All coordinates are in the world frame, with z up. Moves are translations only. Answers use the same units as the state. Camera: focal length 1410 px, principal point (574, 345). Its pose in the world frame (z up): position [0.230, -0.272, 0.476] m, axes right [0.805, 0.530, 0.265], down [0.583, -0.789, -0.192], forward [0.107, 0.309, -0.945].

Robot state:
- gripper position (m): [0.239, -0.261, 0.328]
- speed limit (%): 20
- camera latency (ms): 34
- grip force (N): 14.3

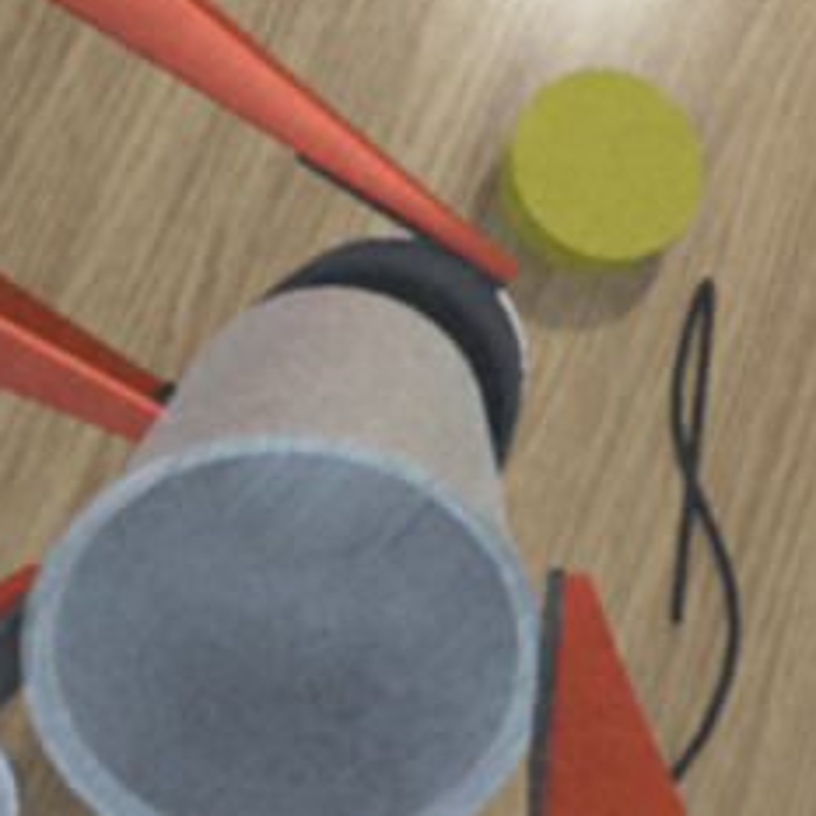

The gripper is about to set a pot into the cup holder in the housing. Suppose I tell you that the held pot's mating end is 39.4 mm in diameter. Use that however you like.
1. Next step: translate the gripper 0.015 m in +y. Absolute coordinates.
[0.239, -0.246, 0.328]

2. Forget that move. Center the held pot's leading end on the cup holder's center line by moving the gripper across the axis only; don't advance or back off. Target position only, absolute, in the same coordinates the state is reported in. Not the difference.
[0.241, -0.264, 0.327]

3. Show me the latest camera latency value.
34 ms
